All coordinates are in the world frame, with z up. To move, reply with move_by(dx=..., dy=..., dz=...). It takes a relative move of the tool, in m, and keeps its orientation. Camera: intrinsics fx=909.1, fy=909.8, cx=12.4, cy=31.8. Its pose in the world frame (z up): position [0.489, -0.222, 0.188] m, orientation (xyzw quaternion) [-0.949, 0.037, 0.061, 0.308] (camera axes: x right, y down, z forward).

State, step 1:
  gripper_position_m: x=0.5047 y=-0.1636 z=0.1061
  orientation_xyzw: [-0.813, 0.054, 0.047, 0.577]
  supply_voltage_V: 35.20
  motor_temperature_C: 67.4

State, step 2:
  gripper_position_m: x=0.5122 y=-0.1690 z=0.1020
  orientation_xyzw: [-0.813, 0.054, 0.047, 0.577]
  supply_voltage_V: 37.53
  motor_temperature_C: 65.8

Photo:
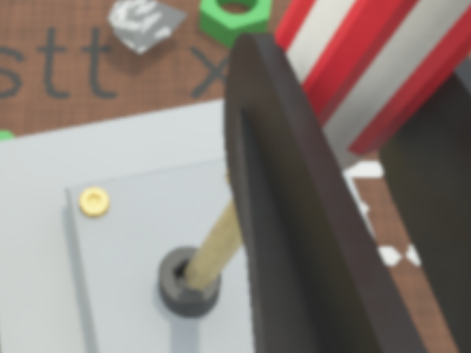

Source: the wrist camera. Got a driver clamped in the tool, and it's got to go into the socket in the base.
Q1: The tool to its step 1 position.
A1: move_by(dx=-0.0075, dy=0.0054, dz=0.0041)
